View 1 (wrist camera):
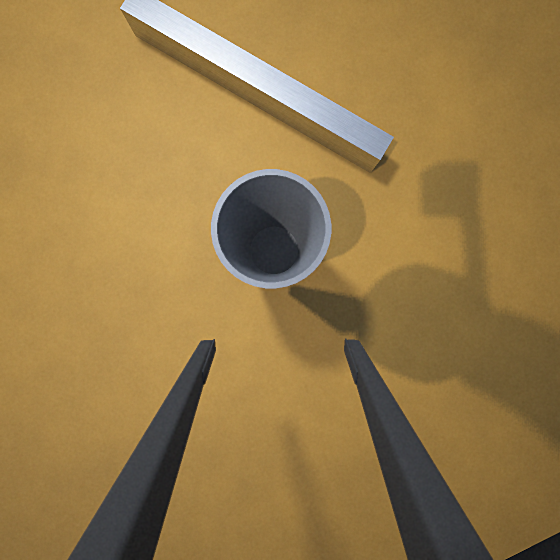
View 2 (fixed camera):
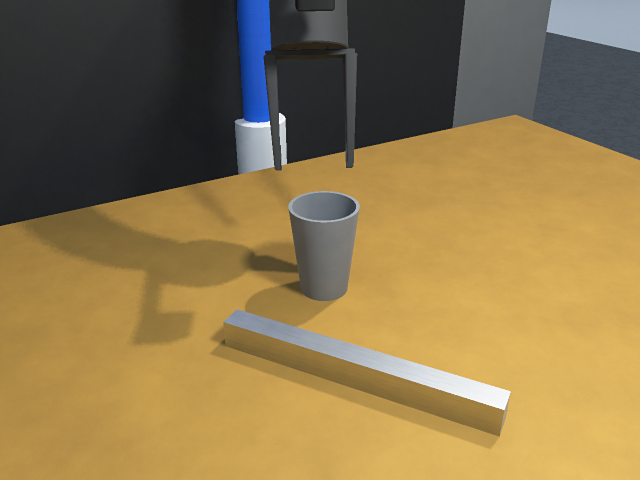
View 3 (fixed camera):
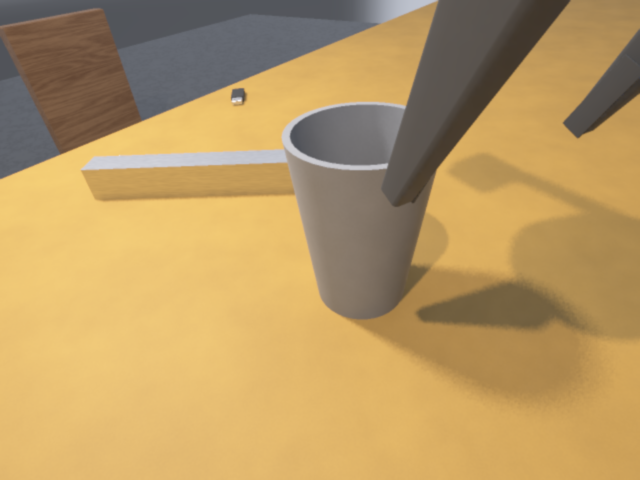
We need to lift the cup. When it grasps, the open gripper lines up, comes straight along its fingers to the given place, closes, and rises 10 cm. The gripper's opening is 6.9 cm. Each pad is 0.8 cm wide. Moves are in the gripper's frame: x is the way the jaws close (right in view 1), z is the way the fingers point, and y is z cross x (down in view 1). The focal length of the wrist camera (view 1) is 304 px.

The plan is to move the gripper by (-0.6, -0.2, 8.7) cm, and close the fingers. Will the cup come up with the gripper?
No.
